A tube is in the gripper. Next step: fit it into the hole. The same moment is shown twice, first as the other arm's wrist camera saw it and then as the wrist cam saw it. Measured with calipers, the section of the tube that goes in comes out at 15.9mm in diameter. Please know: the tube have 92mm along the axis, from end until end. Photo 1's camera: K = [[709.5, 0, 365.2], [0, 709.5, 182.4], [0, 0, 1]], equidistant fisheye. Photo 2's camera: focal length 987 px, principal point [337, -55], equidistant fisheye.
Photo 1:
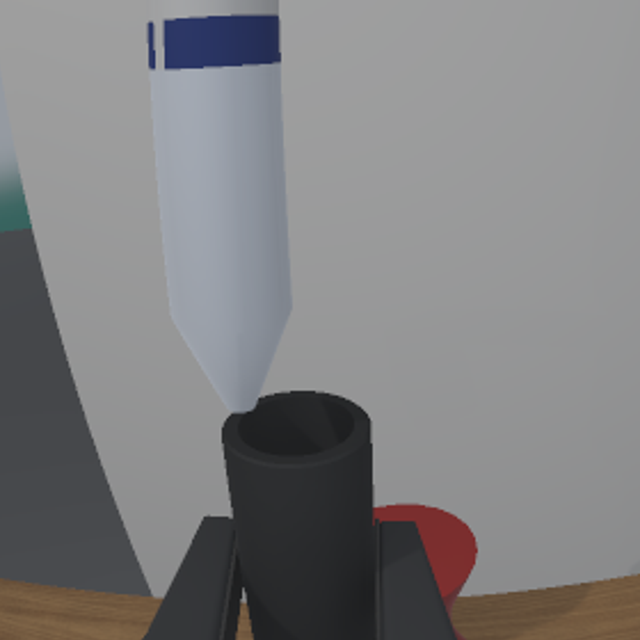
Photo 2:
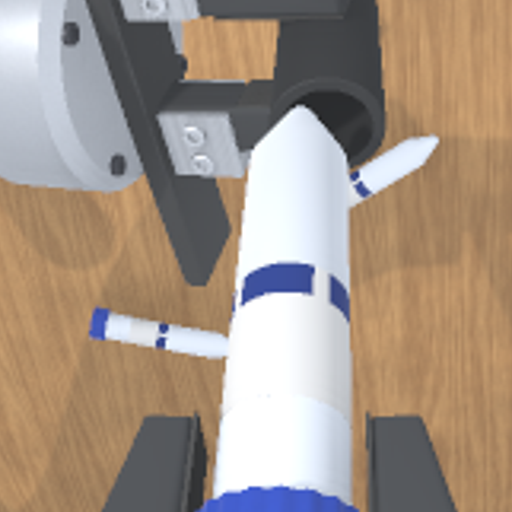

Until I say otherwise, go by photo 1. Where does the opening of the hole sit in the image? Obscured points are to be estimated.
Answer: [296, 424]
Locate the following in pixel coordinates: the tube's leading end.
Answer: [241, 405]
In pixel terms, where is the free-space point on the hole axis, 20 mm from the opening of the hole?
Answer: [286, 294]
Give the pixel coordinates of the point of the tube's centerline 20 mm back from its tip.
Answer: [227, 267]
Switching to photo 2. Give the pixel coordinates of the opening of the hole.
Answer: [327, 127]
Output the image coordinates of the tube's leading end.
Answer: [301, 115]
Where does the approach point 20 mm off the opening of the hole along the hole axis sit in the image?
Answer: [326, 198]
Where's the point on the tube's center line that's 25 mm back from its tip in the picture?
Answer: [296, 208]
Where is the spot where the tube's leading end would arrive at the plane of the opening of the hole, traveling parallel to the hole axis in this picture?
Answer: [302, 99]
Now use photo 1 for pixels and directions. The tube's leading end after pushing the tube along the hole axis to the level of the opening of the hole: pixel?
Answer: [244, 436]
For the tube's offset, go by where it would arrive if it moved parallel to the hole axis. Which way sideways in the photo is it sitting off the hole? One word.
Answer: left
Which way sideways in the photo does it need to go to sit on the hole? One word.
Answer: right
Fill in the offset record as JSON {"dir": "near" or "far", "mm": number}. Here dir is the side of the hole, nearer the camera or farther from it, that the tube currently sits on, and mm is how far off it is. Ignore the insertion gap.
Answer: {"dir": "near", "mm": 2.2}
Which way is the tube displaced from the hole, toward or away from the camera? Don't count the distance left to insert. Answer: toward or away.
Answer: toward
